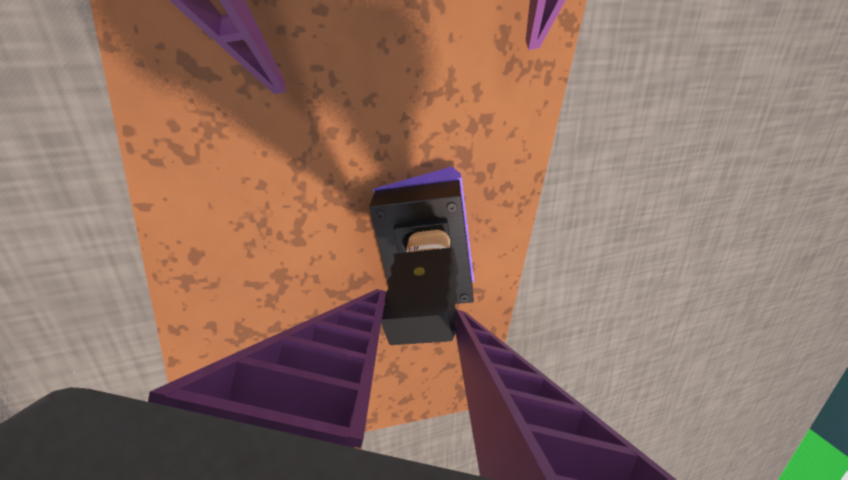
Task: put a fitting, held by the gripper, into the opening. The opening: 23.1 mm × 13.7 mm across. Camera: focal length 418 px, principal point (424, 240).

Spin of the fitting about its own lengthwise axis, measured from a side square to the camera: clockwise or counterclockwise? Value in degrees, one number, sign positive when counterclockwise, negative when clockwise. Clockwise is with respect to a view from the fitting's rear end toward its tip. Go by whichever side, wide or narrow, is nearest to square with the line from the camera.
17
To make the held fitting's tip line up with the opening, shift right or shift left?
Left
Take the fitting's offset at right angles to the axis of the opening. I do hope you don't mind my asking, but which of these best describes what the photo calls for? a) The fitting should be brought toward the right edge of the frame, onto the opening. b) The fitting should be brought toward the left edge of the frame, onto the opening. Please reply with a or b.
b
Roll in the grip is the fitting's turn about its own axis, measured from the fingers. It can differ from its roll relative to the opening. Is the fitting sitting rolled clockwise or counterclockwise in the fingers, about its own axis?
Counterclockwise
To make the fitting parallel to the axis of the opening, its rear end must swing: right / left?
Right
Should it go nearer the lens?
No
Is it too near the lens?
Yes
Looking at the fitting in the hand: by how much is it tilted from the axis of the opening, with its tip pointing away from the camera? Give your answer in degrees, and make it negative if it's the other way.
-5
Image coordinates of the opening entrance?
(422, 242)
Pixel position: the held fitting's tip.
(429, 240)
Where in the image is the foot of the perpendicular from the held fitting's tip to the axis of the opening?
(422, 248)
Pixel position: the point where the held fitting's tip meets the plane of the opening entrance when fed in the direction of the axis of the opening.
(429, 234)
